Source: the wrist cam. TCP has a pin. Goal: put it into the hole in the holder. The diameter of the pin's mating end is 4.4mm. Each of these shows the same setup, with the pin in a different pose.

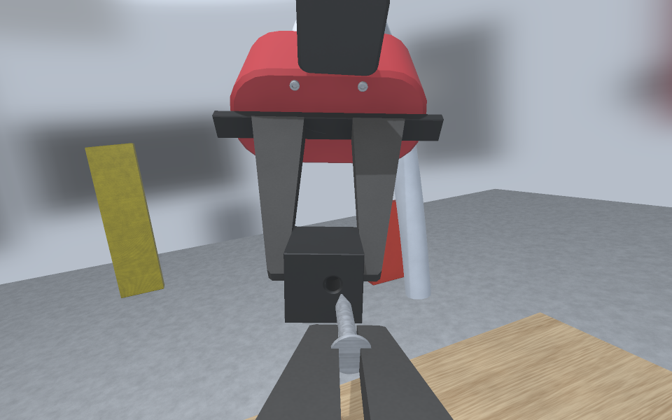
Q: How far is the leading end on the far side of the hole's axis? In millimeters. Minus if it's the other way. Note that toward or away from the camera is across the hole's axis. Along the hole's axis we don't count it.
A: -0.3
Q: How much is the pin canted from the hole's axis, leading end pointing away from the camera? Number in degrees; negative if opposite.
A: -3
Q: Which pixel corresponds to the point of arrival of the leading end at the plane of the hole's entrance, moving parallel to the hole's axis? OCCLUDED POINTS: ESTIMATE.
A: x=340, y=283
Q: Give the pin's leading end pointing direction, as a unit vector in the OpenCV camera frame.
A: [-0.06, -0.27, 0.96]

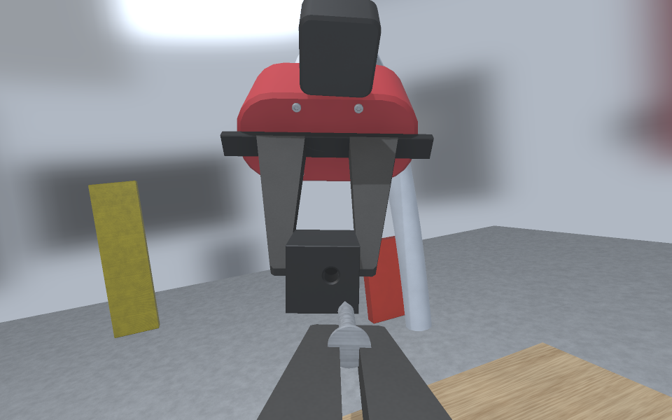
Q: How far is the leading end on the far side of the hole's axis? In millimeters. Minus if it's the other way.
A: +3.5
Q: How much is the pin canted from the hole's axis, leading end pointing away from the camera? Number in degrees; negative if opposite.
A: 0
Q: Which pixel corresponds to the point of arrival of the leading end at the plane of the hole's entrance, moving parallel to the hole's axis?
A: x=343, y=284
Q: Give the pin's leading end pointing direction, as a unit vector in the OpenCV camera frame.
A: [-0.01, -0.12, 0.99]
